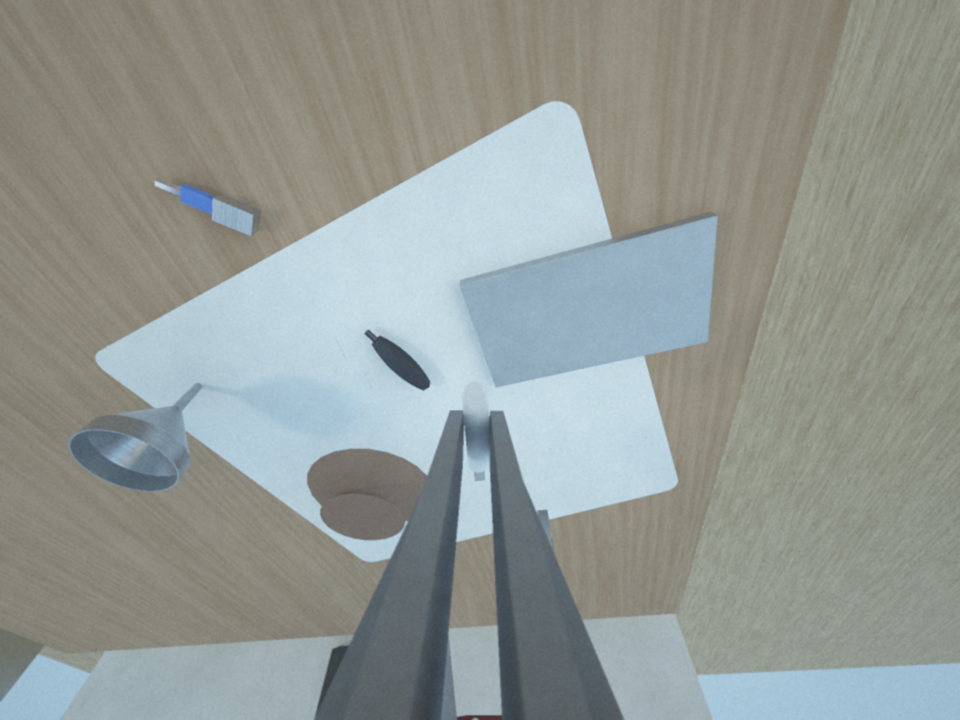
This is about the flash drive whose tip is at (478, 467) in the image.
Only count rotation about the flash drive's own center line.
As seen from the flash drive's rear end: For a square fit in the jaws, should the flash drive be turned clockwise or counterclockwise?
Clockwise

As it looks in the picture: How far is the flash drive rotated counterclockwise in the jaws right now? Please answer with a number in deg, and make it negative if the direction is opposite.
5.9

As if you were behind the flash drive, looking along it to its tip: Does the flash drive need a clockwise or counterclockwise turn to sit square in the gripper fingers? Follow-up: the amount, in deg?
5.9° clockwise
